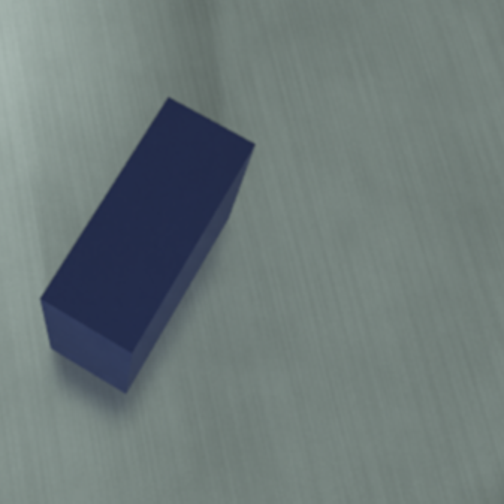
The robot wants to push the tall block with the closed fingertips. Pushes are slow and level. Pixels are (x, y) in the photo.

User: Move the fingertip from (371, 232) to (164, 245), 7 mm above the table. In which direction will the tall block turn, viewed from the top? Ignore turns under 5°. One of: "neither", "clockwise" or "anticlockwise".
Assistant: anticlockwise

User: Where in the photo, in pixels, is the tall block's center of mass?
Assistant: (146, 253)

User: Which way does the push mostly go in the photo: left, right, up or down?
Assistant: left
